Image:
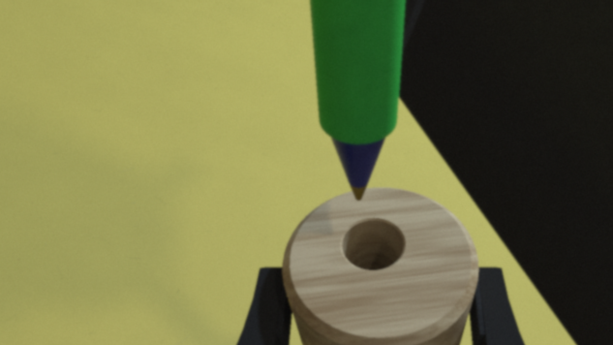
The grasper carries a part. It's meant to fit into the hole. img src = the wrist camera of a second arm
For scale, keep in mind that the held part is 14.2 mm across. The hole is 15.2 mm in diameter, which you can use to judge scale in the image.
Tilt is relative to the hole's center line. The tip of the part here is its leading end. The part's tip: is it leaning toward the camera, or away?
toward
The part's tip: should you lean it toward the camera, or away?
away
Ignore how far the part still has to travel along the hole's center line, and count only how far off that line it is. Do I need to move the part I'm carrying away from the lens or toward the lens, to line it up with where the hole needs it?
I need to move it away from the lens.
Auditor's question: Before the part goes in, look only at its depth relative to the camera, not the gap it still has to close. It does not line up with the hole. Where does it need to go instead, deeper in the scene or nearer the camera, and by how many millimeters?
Deeper in the scene, 1 mm
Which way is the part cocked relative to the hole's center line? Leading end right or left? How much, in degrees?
2 deg left
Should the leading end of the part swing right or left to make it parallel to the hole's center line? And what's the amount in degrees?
2 deg right
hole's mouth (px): (372, 243)
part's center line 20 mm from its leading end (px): (358, 119)
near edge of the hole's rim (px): (374, 269)
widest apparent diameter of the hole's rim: 62 px
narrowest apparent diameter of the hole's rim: 50 px
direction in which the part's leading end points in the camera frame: [-0.03, 0.60, 0.80]
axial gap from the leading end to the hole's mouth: 19 mm
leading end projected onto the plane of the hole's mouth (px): (361, 248)
